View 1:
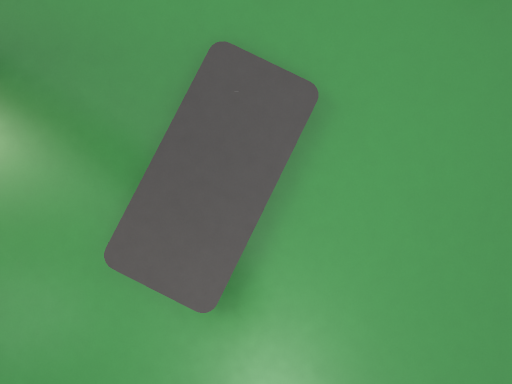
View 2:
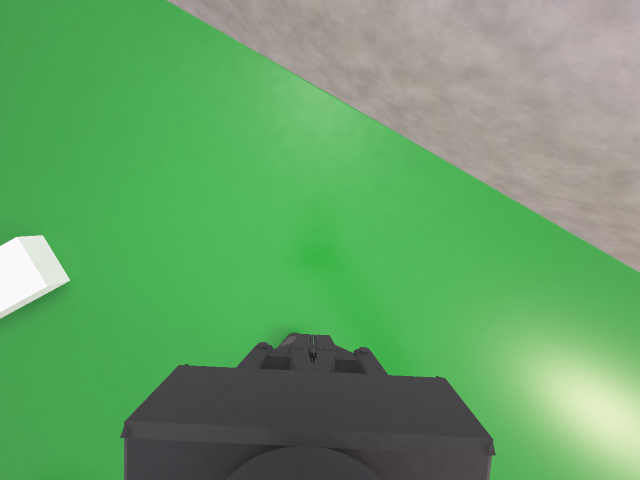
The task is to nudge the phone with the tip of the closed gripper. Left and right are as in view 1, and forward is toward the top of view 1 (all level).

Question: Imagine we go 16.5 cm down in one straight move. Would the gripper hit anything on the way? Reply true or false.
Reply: true
